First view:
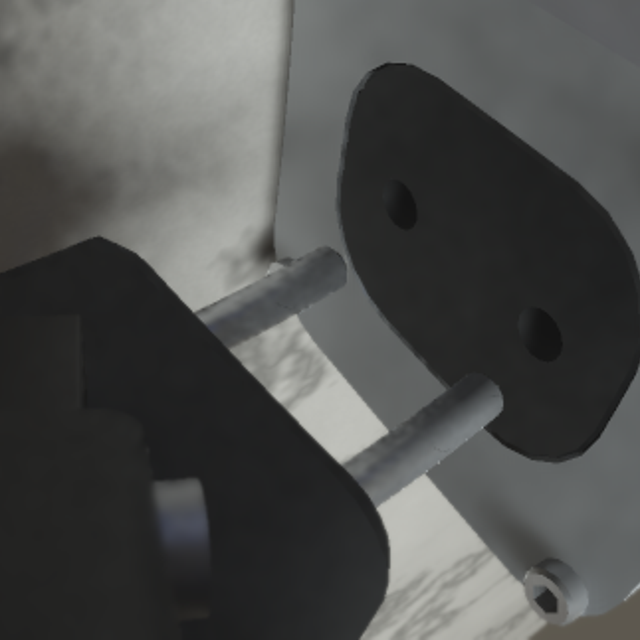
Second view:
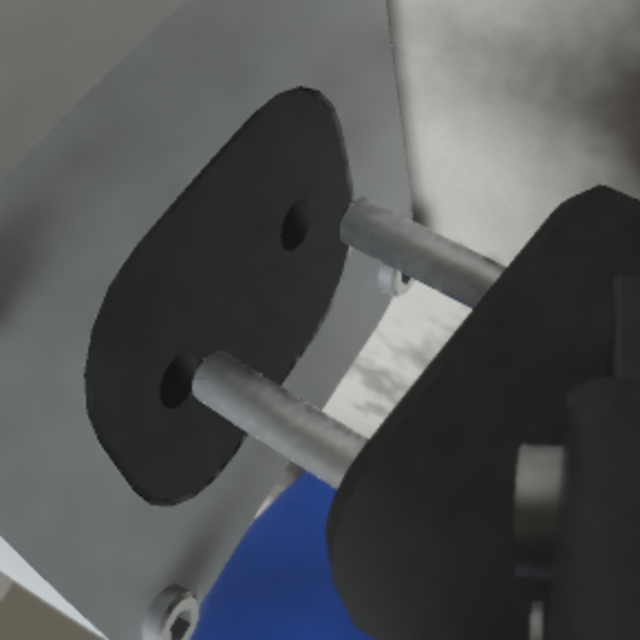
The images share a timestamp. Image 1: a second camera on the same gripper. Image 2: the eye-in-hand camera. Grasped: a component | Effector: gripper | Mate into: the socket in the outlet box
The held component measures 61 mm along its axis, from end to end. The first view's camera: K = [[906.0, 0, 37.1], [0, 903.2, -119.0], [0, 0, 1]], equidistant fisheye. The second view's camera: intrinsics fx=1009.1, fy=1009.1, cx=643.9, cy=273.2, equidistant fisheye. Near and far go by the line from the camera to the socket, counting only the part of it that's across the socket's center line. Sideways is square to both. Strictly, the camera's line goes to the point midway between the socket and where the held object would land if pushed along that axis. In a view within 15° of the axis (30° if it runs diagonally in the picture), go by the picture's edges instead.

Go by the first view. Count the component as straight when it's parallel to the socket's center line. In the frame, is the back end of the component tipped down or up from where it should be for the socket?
down

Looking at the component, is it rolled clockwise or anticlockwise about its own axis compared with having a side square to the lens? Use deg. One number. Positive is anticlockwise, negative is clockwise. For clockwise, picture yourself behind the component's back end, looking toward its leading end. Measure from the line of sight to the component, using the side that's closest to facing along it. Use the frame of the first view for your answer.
26

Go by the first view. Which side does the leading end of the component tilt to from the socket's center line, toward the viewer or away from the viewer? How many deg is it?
5° away

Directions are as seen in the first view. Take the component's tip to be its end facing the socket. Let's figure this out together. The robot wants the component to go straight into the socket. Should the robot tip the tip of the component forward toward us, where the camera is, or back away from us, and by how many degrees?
Forward toward us, 5 degrees.

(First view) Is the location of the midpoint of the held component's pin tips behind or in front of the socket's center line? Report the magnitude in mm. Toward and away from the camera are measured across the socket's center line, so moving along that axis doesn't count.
3.4 mm behind

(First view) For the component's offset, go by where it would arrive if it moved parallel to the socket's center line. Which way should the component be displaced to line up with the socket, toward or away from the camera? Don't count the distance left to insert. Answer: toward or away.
toward
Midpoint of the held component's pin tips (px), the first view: [407, 326]
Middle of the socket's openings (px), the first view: [466, 266]
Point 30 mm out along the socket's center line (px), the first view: [146, 414]
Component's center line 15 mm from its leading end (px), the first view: [268, 412]
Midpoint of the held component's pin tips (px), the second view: [281, 291]
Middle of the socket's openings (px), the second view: [239, 298]
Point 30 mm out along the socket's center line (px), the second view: [549, 420]
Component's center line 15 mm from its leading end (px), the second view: [427, 373]
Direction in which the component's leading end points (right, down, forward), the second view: [-0.88, -0.41, 0.23]
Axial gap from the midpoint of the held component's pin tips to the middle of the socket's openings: 5.7 mm
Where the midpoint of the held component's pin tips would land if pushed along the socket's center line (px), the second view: [227, 270]
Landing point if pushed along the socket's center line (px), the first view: [457, 298]

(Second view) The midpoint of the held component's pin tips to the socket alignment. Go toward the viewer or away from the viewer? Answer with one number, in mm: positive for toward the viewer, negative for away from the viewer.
-3.6
